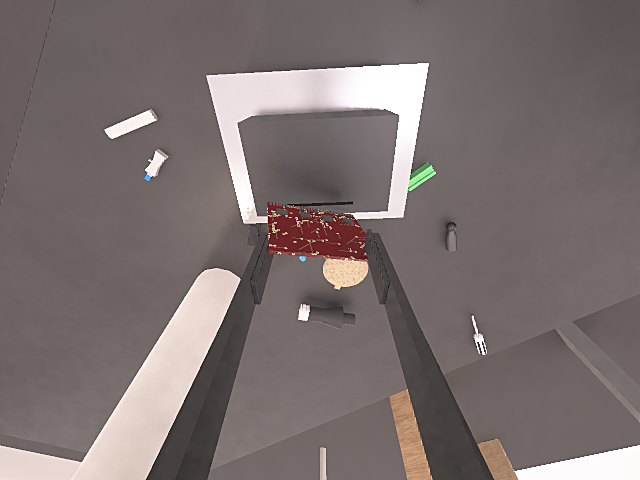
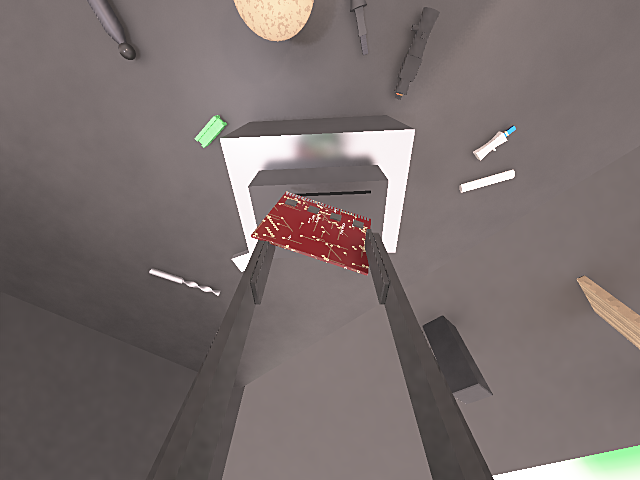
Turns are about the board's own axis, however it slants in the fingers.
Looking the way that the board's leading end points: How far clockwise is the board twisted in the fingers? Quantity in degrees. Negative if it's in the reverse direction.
+14
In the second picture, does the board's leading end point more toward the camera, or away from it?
Away
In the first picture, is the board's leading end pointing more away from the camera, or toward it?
Away
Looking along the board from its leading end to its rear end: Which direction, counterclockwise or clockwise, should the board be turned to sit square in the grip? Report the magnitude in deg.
Clockwise, 14°
